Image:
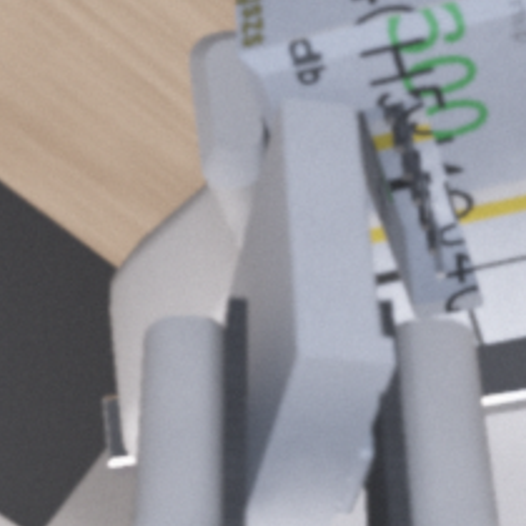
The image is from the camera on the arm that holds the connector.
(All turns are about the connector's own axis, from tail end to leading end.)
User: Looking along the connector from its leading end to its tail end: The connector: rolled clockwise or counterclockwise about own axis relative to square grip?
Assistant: Counterclockwise

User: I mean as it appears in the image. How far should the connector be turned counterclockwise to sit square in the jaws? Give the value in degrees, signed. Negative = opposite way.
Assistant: 10
